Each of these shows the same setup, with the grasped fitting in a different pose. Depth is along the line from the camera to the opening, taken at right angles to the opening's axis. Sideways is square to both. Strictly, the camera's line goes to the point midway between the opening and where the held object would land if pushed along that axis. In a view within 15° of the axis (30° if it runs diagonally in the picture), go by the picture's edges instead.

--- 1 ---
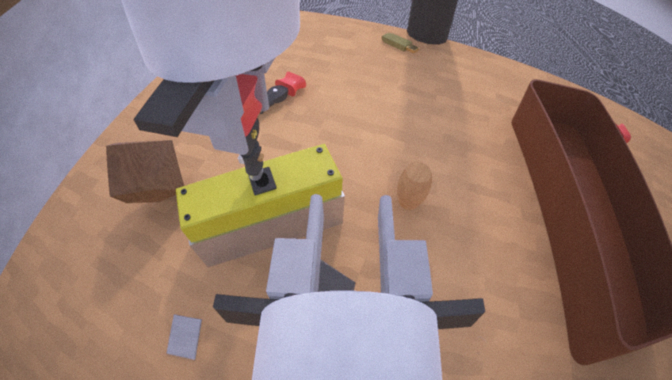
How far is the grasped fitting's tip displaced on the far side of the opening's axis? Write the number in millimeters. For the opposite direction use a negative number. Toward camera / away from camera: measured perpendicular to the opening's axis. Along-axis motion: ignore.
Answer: 4
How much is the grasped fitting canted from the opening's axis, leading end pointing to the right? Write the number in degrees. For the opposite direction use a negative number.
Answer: 0
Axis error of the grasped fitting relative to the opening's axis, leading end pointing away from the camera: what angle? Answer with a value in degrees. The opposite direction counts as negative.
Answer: 4
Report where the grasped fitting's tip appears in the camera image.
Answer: (256, 173)
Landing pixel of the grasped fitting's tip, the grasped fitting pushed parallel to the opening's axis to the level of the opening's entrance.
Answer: (257, 175)
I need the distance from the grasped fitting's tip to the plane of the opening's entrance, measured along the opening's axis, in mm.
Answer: 2

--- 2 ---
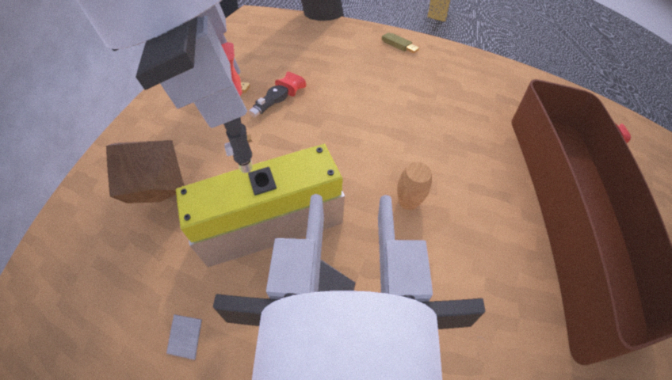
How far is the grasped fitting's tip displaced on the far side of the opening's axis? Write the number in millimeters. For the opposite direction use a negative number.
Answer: -4
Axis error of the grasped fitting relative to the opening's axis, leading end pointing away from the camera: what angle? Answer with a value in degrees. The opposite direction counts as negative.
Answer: -10
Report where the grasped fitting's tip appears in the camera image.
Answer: (246, 167)
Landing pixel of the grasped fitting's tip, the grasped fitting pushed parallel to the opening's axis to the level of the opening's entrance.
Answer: (252, 188)
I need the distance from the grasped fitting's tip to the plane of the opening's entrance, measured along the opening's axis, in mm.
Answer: 20

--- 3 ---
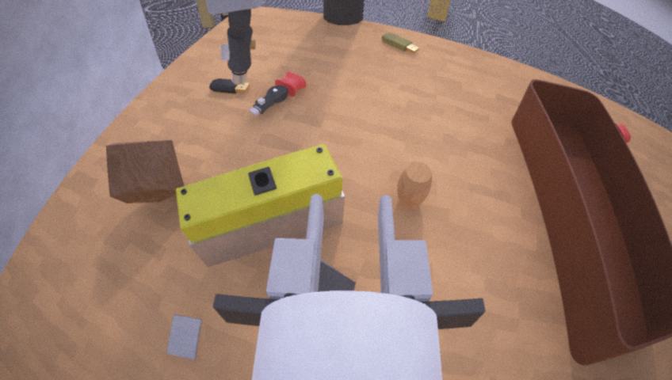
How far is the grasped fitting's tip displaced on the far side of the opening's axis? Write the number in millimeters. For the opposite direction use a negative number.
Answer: 3
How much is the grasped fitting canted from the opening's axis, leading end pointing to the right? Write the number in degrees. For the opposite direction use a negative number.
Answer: -9
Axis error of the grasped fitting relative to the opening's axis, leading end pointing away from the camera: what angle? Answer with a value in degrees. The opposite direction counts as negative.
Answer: 6
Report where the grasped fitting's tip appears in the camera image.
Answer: (239, 77)
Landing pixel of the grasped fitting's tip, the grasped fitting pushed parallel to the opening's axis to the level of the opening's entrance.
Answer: (262, 175)
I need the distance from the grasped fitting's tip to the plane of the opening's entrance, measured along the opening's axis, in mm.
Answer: 70
